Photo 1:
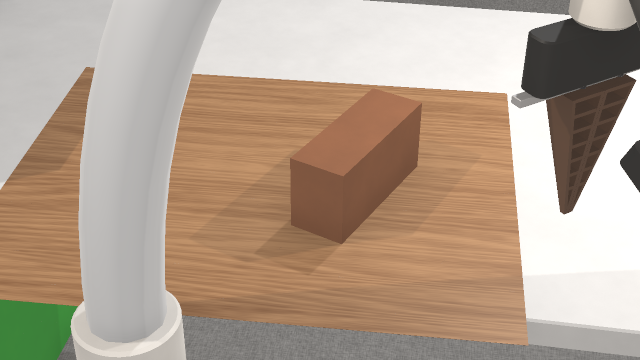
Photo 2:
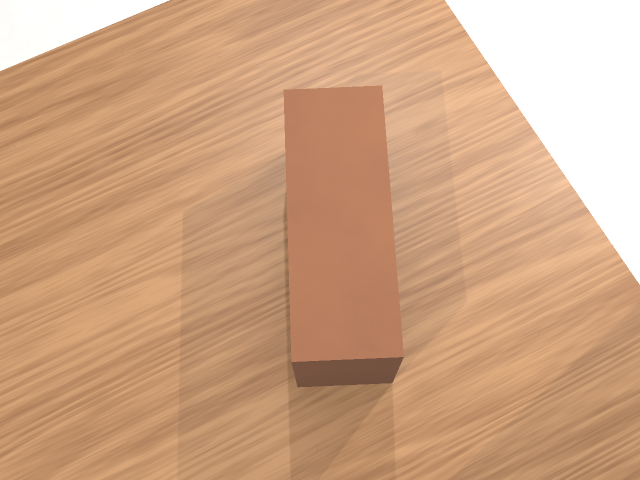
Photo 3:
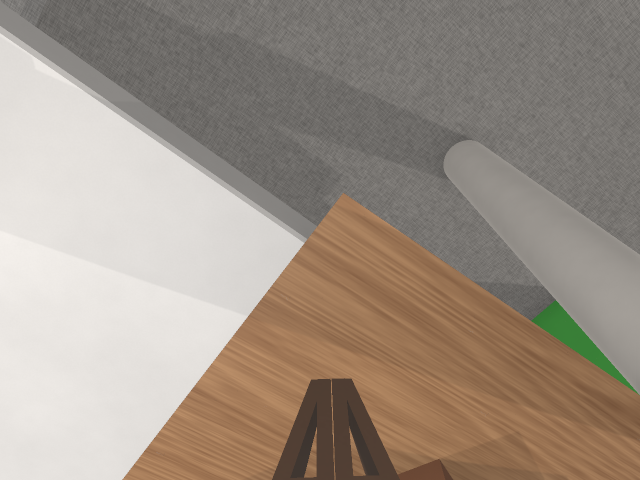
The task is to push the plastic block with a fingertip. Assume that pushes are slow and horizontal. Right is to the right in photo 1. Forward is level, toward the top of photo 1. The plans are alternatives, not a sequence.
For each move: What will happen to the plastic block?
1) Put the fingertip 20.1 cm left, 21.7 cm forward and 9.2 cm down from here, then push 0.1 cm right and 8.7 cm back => It slides, and turns counterclockwise by about 15° (seen from above).
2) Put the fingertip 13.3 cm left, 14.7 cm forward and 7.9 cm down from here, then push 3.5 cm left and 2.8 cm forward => It slides, and turns clockwise by about 20° (seen from above).
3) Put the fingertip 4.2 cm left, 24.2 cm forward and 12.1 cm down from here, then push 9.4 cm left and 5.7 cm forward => It slides, and turns counterclockwise by about 40° (seen from above).
